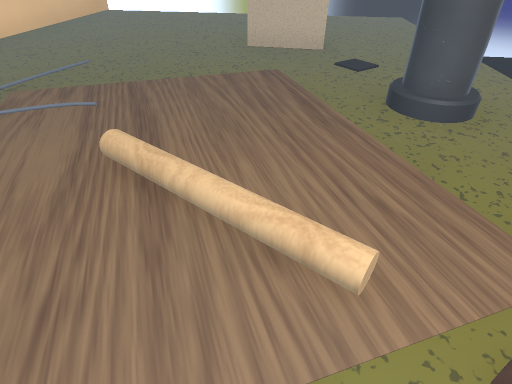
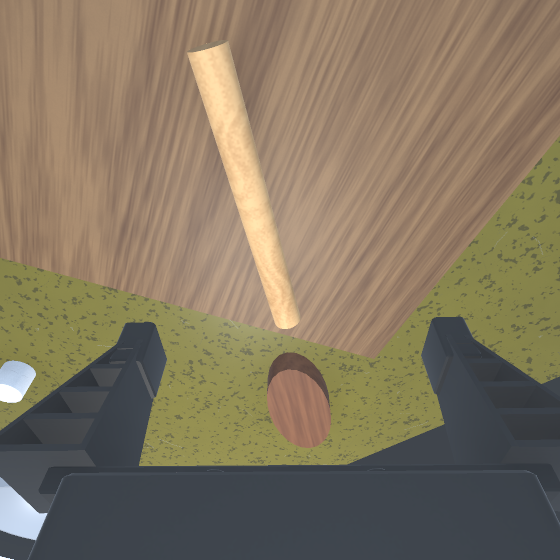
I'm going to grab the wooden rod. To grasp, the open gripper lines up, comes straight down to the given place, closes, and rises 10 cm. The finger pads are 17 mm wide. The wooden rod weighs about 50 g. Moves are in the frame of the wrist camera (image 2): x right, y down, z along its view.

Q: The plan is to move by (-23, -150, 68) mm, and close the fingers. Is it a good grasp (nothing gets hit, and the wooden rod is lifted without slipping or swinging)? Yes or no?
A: No

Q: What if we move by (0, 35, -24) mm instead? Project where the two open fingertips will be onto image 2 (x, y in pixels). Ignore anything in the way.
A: (136, 481) and (458, 479)

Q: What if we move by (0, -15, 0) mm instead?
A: (161, 298) and (425, 293)

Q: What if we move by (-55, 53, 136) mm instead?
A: (140, 388) and (270, 386)

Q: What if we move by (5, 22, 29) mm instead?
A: (194, 383) and (410, 380)
